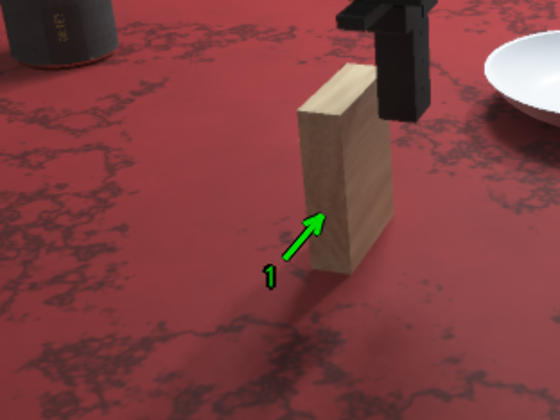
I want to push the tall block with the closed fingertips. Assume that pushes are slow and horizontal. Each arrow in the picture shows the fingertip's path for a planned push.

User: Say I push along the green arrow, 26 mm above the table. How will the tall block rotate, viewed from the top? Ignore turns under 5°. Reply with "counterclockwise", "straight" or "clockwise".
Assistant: straight
